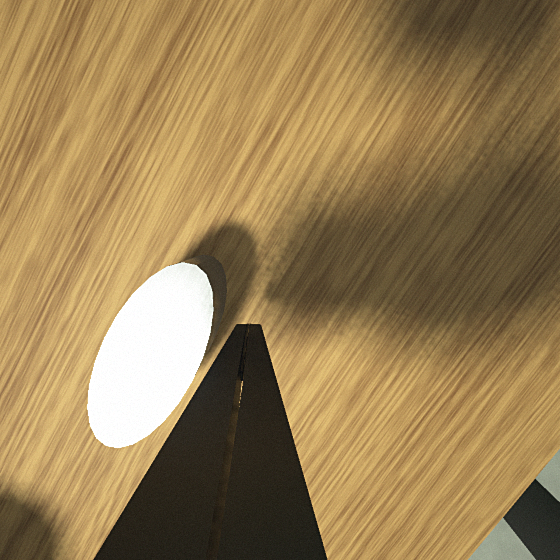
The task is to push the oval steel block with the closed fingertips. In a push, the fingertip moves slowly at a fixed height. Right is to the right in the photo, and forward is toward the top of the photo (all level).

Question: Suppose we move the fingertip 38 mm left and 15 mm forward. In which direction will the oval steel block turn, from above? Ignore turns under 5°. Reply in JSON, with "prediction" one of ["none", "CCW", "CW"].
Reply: {"prediction": "CCW"}

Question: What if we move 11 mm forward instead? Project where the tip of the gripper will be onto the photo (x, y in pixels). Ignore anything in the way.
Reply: (248, 302)
